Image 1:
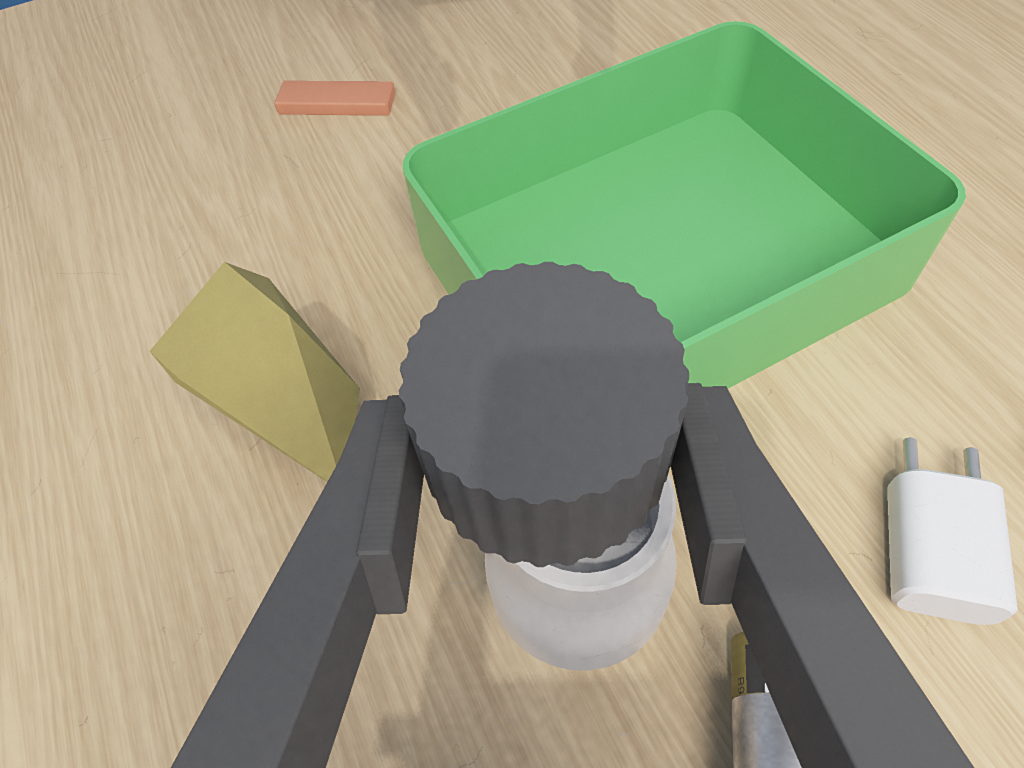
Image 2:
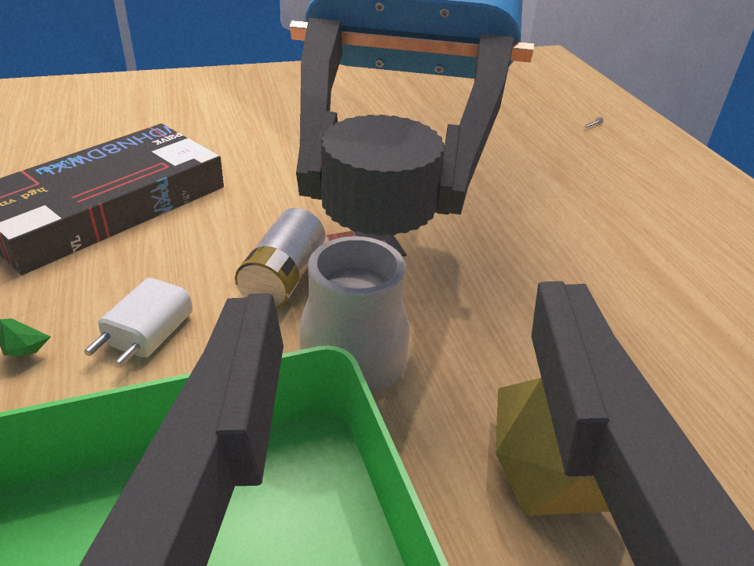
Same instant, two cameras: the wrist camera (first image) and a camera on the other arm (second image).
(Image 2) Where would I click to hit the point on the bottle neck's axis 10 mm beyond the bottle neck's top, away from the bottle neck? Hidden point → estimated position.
(357, 246)

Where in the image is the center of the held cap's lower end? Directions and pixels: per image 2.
(379, 202)

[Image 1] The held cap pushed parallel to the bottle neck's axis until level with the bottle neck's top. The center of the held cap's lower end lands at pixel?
(548, 510)

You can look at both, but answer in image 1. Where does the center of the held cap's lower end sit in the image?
(545, 449)

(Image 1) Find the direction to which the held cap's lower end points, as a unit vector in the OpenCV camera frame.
[0.06, 0.54, 0.84]

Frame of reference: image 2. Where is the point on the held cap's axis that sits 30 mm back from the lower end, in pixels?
(382, 142)

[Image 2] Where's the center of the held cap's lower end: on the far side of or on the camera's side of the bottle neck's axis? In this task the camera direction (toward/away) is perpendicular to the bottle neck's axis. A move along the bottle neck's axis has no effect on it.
far side

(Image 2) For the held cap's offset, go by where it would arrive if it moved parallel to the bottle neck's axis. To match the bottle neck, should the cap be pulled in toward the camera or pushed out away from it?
Pulled in

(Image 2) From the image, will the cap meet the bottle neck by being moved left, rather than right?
Yes

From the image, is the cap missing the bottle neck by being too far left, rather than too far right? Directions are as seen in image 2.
No

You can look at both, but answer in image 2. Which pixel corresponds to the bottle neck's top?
(357, 263)

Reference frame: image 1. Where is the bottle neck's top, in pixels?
(582, 498)

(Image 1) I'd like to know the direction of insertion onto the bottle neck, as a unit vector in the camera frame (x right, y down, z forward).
[0.06, 0.54, 0.84]

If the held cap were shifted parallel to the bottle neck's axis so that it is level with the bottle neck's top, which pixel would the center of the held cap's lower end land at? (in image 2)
(376, 261)

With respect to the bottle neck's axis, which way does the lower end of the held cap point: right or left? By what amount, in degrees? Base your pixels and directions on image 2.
0°

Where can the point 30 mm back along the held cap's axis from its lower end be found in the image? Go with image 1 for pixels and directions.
(542, 371)
